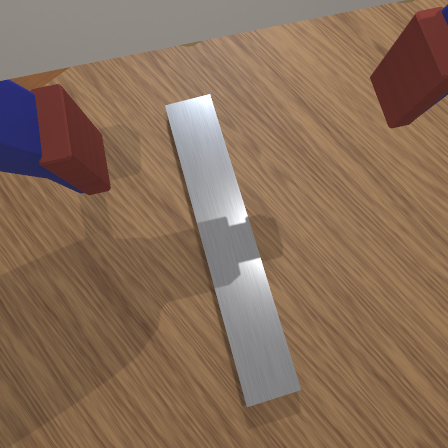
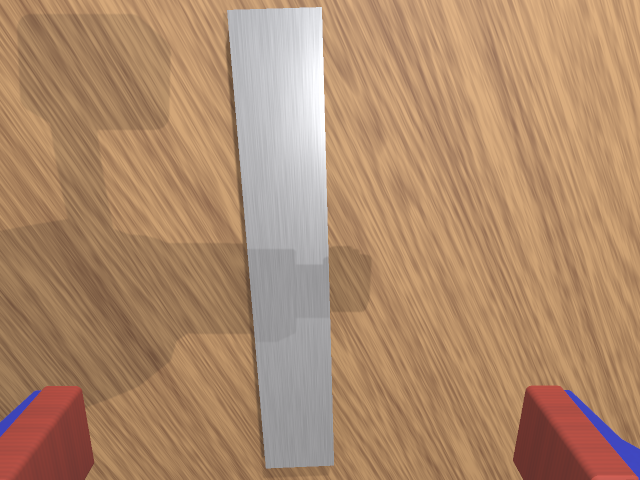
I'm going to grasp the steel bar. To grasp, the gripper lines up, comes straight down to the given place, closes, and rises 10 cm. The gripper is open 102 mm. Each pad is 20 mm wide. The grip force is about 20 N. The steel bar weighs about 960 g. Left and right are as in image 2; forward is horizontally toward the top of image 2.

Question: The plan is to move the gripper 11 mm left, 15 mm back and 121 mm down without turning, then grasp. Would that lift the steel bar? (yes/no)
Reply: no

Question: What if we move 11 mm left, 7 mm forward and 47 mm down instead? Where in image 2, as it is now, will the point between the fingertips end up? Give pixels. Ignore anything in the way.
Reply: [273, 309]

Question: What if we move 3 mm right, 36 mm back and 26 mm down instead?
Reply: [318, 462]
